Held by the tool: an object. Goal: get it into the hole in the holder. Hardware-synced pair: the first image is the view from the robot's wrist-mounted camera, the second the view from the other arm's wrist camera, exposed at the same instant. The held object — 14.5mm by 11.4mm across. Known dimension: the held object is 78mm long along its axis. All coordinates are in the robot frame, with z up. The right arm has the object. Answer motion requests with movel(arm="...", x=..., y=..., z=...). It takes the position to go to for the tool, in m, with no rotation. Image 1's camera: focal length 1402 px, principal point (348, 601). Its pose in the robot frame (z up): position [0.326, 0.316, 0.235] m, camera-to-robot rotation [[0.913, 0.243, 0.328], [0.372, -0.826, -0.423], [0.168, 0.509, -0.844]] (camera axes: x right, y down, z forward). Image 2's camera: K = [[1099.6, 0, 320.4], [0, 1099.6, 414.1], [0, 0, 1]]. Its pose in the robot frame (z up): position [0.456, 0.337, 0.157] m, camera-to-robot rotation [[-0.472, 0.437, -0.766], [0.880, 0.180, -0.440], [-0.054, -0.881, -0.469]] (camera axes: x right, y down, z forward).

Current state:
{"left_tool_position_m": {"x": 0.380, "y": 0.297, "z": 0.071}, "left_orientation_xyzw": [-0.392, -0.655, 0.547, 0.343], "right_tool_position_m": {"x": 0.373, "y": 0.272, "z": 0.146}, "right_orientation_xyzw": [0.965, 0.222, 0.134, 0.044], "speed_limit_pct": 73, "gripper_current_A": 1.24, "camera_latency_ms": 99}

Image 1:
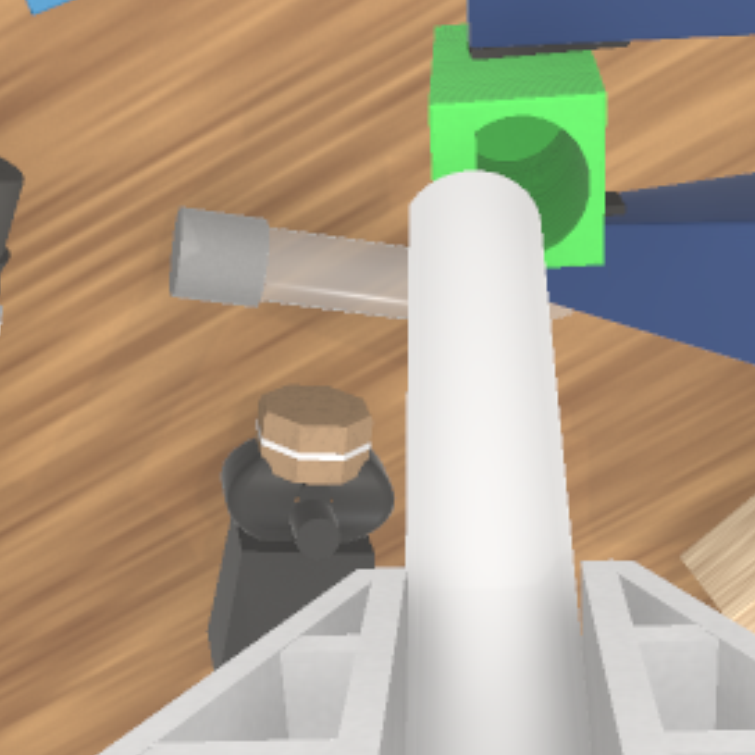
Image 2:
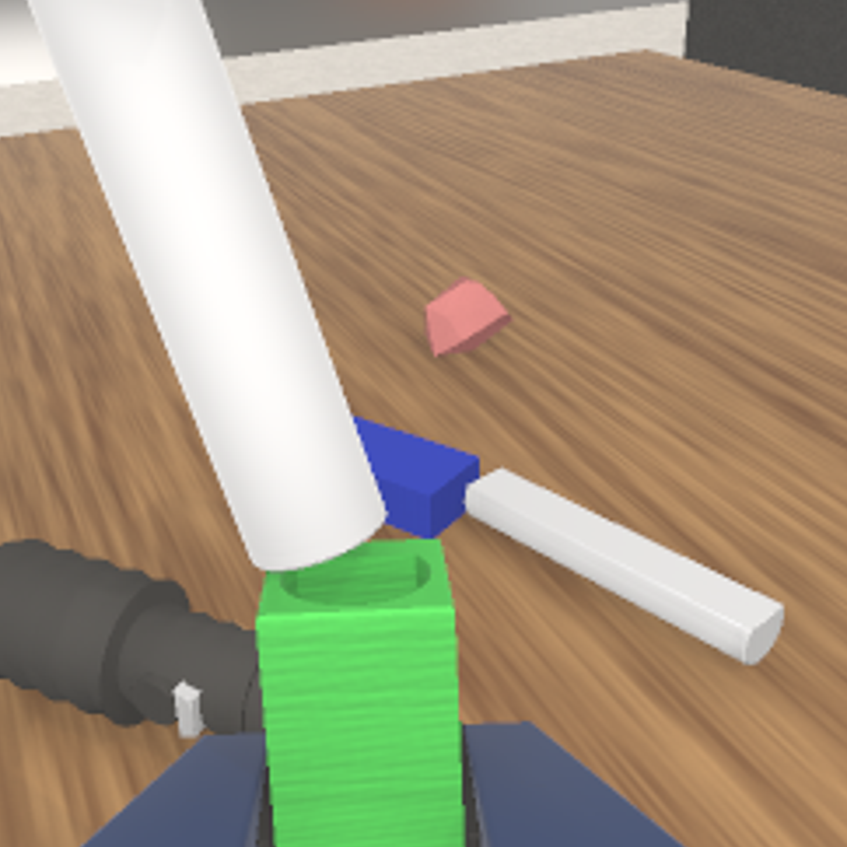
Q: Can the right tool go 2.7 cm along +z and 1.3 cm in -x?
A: movel(arm="right", x=0.360, y=0.272, z=0.173)

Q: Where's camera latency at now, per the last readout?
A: 99 ms

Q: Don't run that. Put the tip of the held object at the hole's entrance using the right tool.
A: movel(arm="right", x=0.376, y=0.278, z=0.145)
